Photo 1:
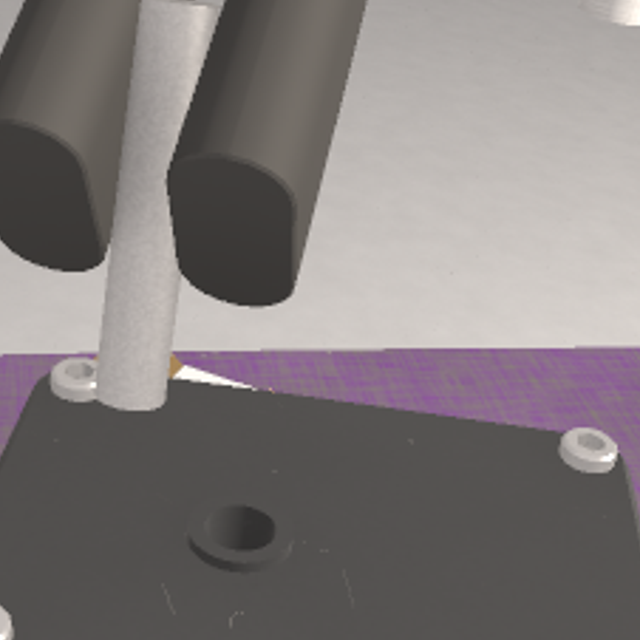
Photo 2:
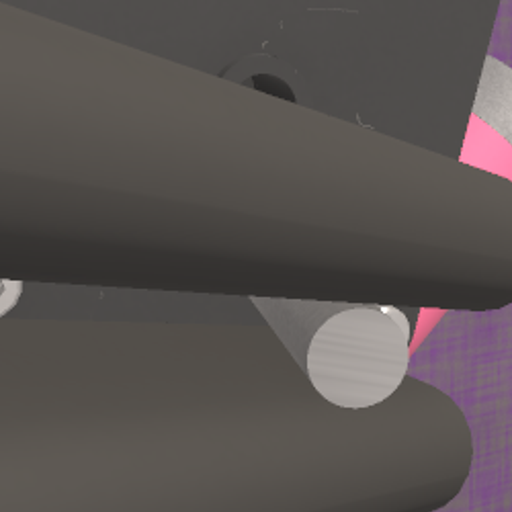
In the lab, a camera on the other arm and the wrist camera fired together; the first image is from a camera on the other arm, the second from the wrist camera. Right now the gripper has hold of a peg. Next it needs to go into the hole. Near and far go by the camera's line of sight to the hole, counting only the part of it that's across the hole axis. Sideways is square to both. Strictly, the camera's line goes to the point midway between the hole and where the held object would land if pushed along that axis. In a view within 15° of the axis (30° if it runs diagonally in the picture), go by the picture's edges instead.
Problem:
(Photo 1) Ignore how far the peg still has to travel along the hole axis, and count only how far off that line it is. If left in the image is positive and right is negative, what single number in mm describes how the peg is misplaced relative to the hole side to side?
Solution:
+11.6 mm
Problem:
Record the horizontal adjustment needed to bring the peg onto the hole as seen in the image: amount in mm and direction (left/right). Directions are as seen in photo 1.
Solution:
11.6 mm right
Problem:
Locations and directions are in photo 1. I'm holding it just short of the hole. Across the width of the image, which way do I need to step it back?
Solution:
To the right.
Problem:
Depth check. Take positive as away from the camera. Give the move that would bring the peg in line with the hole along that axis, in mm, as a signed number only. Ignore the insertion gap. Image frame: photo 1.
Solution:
-3.4
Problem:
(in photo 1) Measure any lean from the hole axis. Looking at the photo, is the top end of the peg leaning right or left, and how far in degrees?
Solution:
Right, 3°
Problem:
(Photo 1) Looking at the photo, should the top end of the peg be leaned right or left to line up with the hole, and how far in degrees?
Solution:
Left, 3°
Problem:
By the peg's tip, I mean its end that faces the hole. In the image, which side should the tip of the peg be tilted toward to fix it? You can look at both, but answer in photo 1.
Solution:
Right
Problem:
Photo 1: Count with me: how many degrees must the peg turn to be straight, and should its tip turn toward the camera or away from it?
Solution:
12 degrees, away from the camera.
